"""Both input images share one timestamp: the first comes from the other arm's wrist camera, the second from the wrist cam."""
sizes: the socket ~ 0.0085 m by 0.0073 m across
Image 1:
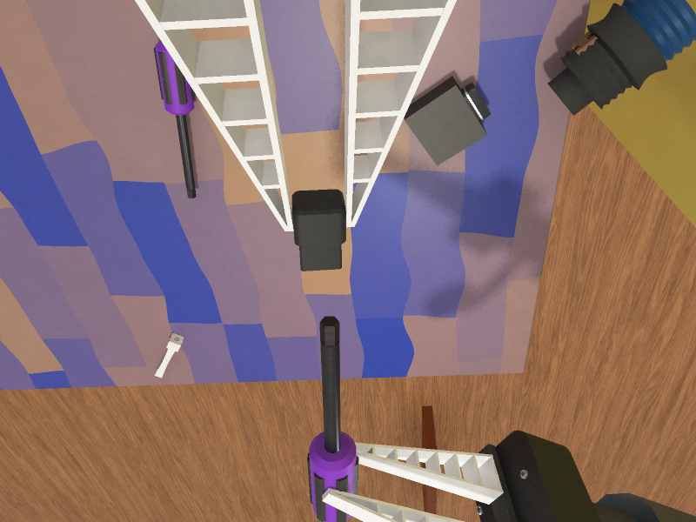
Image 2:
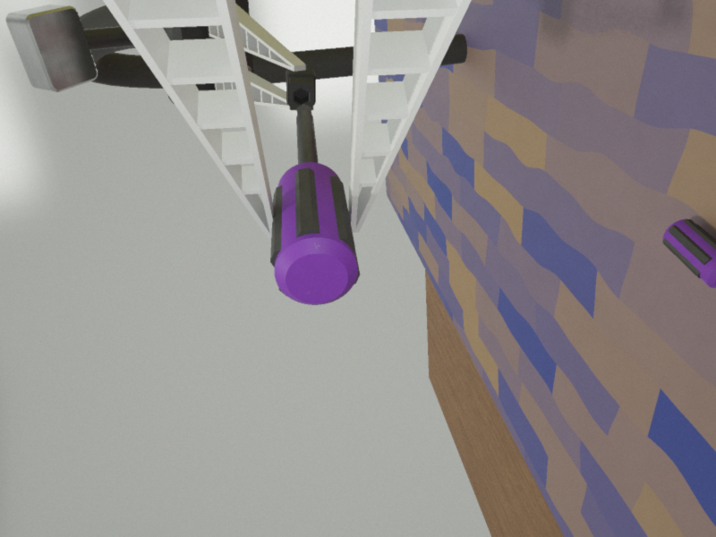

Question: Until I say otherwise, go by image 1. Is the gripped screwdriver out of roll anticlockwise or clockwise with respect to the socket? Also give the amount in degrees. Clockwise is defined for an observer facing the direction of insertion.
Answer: 4° anticlockwise
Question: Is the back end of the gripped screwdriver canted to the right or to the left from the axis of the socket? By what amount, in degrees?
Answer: 0°
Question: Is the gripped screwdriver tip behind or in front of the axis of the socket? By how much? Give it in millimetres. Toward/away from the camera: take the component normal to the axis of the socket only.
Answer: 1 mm behind
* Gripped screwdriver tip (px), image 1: (329, 321)
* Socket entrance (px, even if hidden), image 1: (320, 259)
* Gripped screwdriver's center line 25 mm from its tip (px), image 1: (330, 366)
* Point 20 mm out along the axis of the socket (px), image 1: (321, 303)
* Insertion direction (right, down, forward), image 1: [0.00, -0.82, -0.58]
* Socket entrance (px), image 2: (301, 97)
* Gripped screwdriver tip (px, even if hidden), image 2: (304, 111)
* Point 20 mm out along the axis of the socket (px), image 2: (302, 110)
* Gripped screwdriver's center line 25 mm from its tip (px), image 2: (305, 130)
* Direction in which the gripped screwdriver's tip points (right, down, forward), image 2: [-0.11, -0.58, 0.81]
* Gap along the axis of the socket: 30 mm
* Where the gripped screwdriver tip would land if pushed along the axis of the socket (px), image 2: (302, 91)
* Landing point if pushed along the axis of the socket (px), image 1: (328, 258)
